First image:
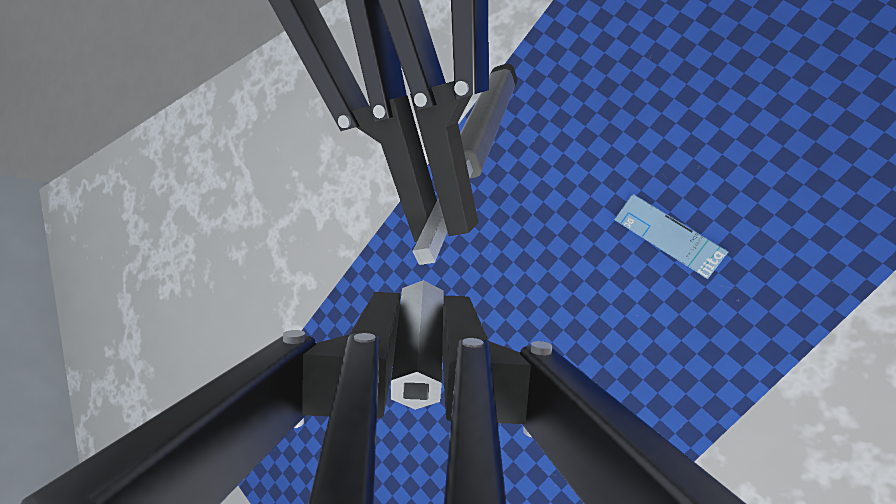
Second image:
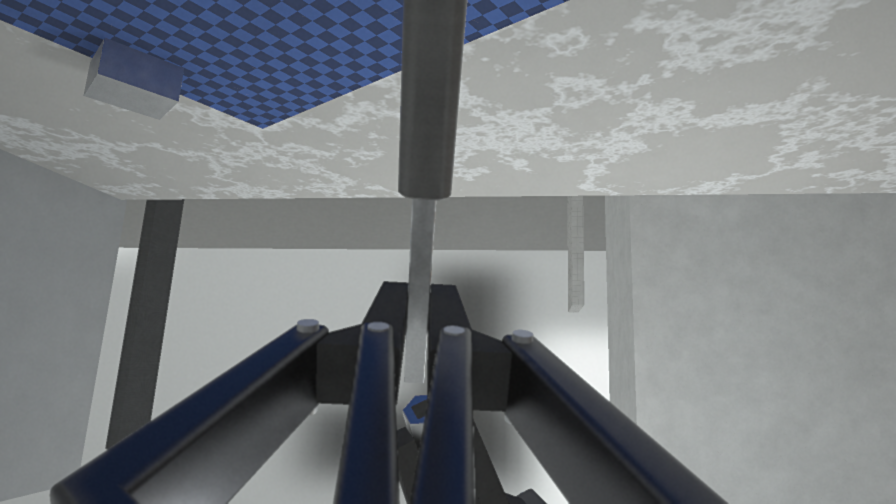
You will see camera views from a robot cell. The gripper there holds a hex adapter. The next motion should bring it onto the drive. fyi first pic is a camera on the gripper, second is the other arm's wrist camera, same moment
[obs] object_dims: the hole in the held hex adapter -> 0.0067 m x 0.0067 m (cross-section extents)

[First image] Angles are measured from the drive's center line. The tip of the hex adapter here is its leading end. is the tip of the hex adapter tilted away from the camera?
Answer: yes
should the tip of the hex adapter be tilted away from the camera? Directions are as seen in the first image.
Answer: no
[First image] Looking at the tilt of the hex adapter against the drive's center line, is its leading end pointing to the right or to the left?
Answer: left
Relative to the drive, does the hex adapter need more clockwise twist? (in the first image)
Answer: No.
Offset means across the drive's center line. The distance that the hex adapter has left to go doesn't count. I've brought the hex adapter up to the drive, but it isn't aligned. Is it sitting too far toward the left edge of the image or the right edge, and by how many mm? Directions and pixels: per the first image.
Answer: The right edge, 5 mm
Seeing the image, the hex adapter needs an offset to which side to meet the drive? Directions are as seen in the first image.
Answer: The left
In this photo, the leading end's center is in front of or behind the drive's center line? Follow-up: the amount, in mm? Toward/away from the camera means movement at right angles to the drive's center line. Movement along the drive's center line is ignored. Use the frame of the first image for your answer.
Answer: 0 mm
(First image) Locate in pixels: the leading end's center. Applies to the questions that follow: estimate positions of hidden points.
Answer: x=422, y=297
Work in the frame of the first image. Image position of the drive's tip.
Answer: x=423, y=256
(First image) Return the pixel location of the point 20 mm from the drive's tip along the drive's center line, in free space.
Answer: x=406, y=295
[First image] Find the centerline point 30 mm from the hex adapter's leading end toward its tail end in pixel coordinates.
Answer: x=417, y=369
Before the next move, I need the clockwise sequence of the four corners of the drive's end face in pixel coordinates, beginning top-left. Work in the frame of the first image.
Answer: x=412, y=250, x=428, y=248, x=435, y=262, x=419, y=264
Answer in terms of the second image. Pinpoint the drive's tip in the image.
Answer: x=414, y=376
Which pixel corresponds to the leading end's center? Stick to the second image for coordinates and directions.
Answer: x=423, y=408
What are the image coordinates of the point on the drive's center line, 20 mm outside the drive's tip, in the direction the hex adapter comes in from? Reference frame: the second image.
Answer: x=411, y=420
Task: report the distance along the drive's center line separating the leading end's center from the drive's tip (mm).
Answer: 18 mm
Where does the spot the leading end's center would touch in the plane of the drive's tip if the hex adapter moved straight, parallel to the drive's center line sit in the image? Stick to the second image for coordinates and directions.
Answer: x=425, y=369
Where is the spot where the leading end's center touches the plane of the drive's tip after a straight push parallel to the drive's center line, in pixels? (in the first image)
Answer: x=436, y=263
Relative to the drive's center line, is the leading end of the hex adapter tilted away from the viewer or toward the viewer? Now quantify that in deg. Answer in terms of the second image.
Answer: toward, 3°
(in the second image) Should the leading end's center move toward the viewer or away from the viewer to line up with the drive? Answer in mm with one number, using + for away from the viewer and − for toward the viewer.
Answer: -4
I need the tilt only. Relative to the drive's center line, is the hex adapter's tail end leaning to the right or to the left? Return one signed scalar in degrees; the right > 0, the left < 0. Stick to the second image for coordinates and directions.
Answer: 13
